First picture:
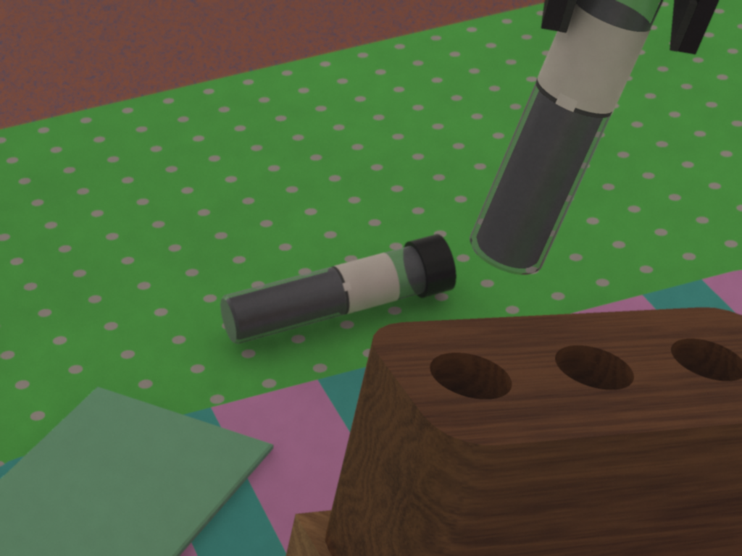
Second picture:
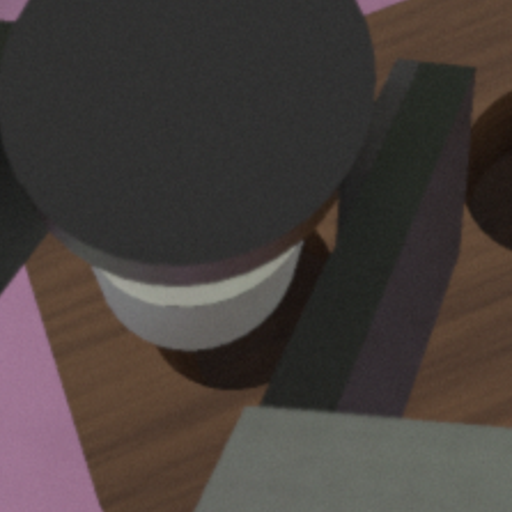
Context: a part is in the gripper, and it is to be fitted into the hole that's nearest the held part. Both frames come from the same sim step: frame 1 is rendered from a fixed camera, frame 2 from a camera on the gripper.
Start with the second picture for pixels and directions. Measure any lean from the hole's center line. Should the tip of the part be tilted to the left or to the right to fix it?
The tip should be tilted to the right.
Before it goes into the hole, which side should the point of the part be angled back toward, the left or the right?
It should be angled back toward the right.
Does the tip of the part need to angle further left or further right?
Further right
